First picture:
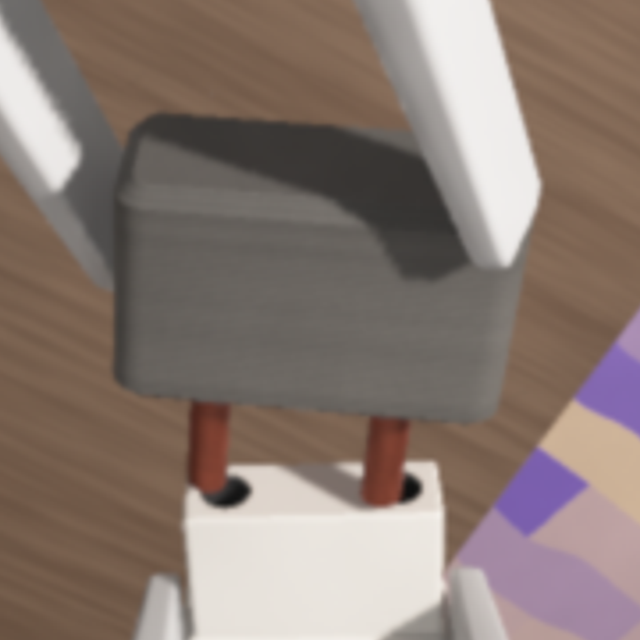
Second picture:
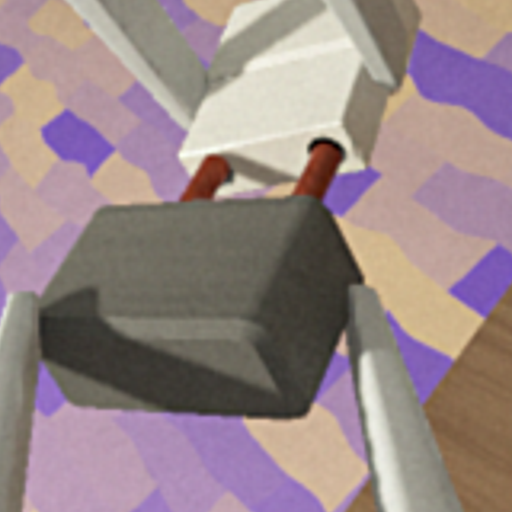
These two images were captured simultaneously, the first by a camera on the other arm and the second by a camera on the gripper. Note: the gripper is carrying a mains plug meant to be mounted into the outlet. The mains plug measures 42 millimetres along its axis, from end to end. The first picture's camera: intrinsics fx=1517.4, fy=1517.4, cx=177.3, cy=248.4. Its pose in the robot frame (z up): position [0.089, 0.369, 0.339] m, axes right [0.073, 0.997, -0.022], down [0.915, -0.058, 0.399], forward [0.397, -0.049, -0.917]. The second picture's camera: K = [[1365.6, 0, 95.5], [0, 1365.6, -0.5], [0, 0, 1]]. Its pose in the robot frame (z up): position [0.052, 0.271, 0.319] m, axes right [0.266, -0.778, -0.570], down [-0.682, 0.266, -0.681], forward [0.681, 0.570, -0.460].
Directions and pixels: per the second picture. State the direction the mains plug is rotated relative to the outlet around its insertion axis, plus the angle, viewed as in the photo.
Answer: clockwise, 3°
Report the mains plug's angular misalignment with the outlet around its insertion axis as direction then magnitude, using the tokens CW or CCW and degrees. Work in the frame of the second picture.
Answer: CW 3
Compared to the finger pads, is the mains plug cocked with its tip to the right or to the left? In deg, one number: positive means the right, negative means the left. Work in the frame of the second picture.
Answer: 25
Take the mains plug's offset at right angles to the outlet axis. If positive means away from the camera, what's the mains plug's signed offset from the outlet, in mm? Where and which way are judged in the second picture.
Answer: -3.1 mm
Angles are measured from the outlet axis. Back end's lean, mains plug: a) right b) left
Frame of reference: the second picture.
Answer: b
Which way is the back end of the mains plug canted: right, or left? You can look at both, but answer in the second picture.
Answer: It's canted left.
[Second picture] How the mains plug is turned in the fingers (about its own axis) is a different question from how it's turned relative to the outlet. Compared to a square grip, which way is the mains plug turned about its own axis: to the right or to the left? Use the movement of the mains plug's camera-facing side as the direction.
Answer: left
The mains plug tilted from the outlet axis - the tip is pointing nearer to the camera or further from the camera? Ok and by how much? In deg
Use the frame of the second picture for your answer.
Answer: nearer, 3°
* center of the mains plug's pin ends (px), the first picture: (292, 490)
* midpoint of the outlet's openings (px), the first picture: (310, 489)
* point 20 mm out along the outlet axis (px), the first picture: (305, 342)
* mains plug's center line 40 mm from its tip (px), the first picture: (322, 177)
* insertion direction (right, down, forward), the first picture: [0.08, 0.85, 0.52]
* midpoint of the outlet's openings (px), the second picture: (270, 163)
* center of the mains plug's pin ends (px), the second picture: (271, 157)
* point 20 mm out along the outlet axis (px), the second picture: (234, 259)
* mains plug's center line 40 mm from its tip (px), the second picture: (160, 364)
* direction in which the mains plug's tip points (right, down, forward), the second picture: [0.44, -0.57, 0.69]
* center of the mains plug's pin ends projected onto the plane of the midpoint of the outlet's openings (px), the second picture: (275, 149)
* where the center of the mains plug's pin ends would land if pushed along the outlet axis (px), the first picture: (293, 503)
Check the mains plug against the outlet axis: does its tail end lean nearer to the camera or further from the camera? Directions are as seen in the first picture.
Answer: nearer
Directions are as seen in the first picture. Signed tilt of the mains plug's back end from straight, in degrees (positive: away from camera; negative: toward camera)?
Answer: -2°
